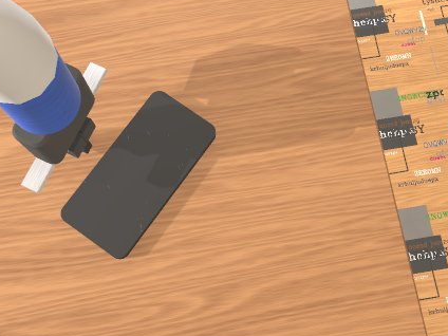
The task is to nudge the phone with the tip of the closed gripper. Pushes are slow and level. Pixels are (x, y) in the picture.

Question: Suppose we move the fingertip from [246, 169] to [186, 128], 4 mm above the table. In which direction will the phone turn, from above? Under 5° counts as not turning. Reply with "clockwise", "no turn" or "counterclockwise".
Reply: counterclockwise
